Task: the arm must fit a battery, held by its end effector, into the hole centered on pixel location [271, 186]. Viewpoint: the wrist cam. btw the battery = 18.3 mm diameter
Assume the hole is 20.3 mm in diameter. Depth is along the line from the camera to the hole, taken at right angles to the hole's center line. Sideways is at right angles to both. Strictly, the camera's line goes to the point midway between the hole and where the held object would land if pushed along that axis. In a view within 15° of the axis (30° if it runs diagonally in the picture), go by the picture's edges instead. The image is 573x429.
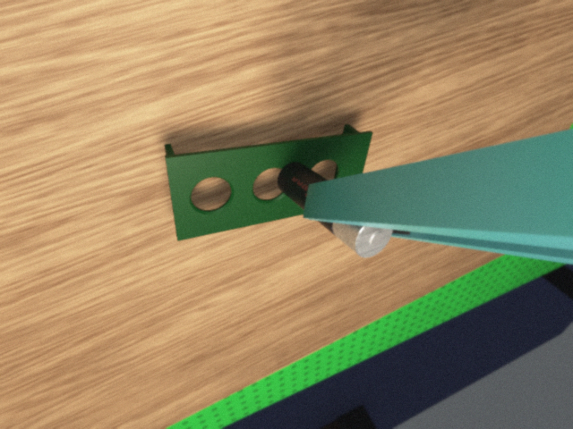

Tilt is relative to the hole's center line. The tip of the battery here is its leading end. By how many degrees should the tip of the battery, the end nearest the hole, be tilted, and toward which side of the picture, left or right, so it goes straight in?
8.5° to the right

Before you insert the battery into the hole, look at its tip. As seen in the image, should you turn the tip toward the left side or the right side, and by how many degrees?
The right side, 8.5 degrees

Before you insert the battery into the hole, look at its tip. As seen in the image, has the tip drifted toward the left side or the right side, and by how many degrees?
The left side, 8.5 degrees

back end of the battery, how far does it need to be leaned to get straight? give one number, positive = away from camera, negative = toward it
+5.5°

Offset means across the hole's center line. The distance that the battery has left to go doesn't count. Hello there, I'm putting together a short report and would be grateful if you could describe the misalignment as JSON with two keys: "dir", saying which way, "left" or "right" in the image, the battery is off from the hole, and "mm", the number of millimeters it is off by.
{"dir": "right", "mm": 11.1}

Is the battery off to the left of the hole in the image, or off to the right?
It's off to the right.
